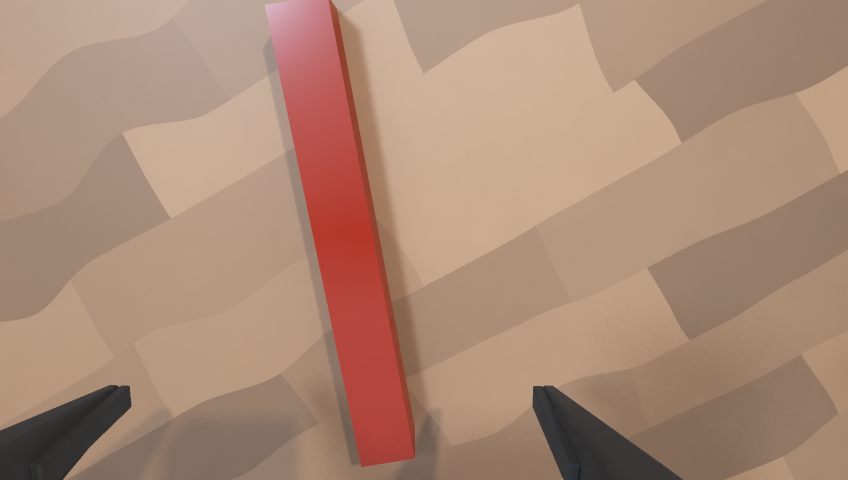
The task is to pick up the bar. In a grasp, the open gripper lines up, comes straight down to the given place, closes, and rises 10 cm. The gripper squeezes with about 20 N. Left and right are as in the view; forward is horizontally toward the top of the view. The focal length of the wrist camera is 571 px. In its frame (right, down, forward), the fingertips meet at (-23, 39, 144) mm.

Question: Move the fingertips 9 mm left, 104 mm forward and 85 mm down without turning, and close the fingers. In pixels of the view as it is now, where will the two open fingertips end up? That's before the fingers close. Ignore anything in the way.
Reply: (192, 21) and (471, 24)

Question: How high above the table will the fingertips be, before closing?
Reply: 5 mm

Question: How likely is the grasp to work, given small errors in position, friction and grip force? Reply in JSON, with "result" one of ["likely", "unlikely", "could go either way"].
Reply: {"result": "likely"}

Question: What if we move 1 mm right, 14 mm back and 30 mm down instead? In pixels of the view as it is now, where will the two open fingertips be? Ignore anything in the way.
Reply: (186, 392) and (514, 392)

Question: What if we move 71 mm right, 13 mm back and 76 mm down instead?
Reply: (413, 336) and (672, 336)

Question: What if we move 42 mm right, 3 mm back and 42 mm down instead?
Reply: (326, 343) and (634, 344)

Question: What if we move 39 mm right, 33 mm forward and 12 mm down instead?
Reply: (289, 255) and (673, 256)

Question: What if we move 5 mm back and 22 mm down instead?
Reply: (170, 378) and (516, 378)

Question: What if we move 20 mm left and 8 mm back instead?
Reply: (53, 425) and (451, 425)

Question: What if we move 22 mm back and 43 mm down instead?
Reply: (202, 399) and (505, 399)
